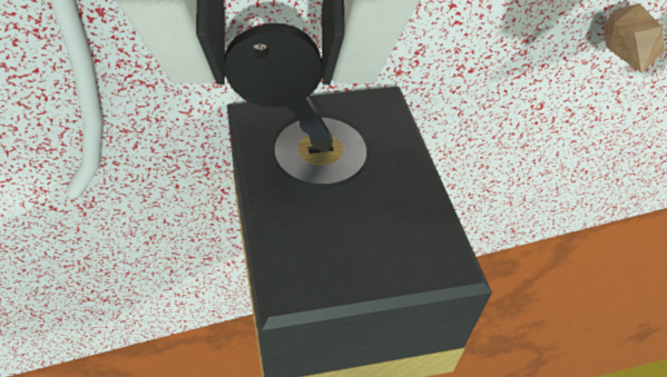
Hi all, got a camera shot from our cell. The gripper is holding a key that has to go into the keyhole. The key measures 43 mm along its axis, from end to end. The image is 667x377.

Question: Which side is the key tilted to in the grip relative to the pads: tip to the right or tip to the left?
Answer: Right
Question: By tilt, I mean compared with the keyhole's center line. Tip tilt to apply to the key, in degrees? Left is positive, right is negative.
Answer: +25°
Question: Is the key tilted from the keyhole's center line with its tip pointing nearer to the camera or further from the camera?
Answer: Further
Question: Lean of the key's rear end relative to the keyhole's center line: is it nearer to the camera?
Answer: Yes
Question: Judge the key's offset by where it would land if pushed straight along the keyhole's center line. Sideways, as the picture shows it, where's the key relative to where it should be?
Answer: Too far right
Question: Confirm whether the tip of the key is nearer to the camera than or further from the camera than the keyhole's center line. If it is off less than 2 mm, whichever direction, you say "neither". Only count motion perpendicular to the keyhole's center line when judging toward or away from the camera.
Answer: neither
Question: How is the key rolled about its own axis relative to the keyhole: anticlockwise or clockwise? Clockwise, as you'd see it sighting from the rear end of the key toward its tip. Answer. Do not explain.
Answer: Clockwise
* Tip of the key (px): [326, 148]
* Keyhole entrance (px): [320, 149]
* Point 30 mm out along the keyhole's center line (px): [326, 59]
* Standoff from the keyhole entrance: 0.6 mm
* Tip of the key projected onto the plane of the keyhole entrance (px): [325, 150]
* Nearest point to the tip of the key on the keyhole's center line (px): [320, 147]
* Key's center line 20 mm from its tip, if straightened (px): [330, 92]
